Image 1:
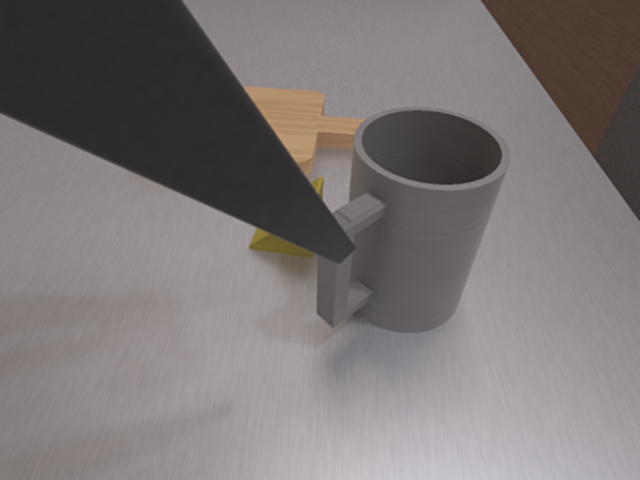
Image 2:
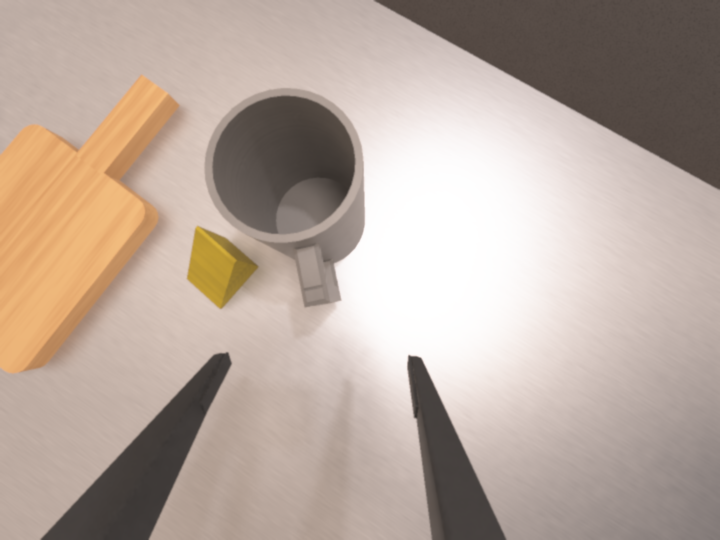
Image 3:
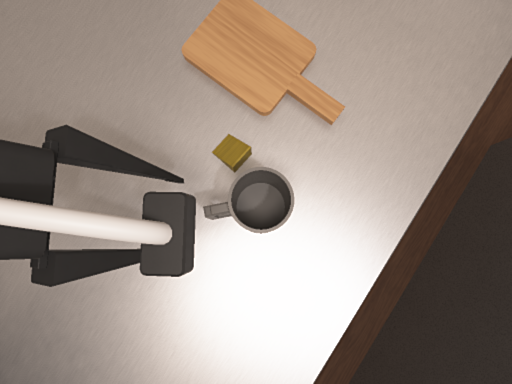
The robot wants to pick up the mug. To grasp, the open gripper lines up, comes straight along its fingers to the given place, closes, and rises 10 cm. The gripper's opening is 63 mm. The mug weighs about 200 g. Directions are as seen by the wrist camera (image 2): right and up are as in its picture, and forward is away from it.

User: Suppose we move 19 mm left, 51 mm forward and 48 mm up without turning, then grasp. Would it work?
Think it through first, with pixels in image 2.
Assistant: Open fingertips: (236, 238) and (355, 238)
Their height above the table: 64 mm
Way in: clear.
The fingers overlap it by 26 mm from their tips.
Width at the pads: 29 mm
Once gripped, the pads press on it head-on.
Weight: about 200 g
Center of mass: (310, 212)
The pads can hold that.
Answer: Yes

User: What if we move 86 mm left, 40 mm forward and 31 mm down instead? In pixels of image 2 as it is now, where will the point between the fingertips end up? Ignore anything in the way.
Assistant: (153, 397)

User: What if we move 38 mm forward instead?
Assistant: (329, 335)
